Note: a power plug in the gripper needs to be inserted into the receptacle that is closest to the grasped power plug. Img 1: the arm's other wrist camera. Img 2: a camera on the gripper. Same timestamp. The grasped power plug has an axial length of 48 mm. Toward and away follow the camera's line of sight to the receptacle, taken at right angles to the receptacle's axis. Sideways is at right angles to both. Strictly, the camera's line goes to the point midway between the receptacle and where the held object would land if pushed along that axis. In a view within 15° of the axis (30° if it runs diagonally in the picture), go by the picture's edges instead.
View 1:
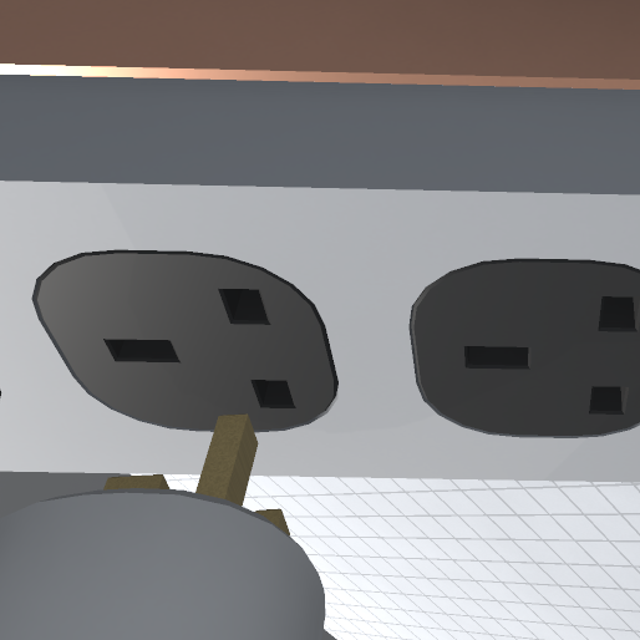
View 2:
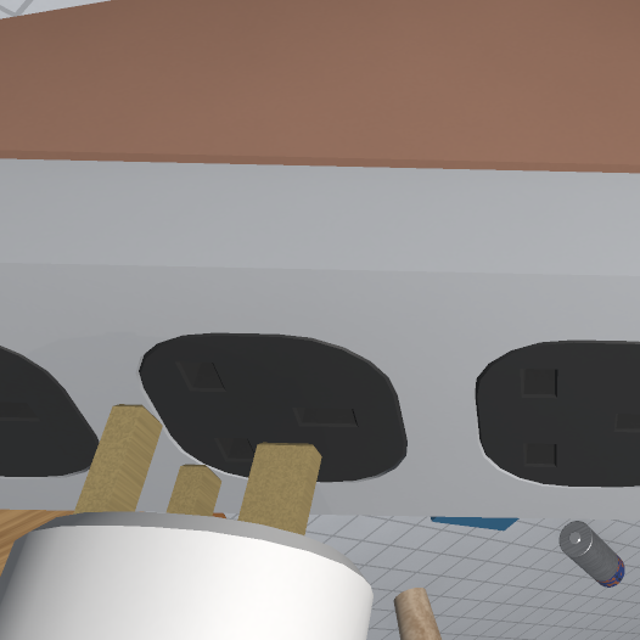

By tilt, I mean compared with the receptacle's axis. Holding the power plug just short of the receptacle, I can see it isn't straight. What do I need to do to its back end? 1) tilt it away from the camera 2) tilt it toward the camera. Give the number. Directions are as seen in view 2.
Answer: 2
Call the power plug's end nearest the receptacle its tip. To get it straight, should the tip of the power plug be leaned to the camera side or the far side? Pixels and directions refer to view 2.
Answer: Lean it 9° to the far side.
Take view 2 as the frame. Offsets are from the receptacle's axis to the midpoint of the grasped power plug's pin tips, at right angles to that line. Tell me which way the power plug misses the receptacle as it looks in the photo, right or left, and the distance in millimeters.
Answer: Left, 4.5 millimeters
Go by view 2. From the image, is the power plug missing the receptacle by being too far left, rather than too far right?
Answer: Yes
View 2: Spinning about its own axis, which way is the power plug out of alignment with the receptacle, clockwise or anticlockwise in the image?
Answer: It's out anticlockwise.
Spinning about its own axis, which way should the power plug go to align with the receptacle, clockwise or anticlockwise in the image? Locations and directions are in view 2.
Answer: It should go clockwise.
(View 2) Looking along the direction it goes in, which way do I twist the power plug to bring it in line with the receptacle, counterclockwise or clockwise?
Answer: Twist it 4° clockwise.
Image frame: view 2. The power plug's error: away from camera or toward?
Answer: Toward the camera.
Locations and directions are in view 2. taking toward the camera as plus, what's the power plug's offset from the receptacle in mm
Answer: +12.8 mm
